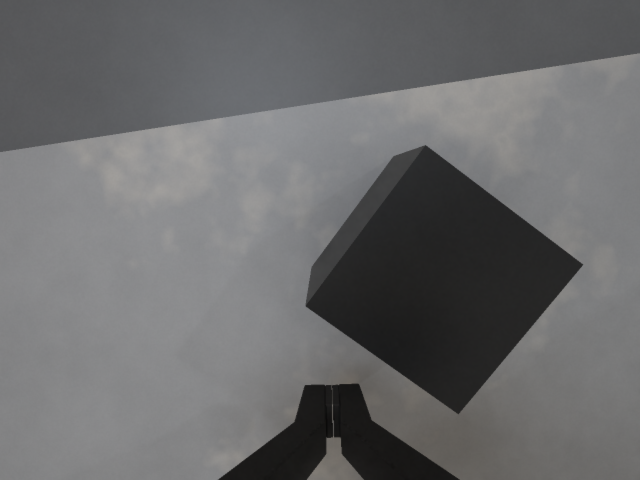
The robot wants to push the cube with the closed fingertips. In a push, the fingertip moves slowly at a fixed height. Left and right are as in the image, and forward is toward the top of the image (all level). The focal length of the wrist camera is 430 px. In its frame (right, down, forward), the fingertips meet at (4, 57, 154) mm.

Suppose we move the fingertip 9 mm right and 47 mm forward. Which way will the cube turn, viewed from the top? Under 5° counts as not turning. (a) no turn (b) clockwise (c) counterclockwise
b

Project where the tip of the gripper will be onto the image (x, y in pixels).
(360, 271)

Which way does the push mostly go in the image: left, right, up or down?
up
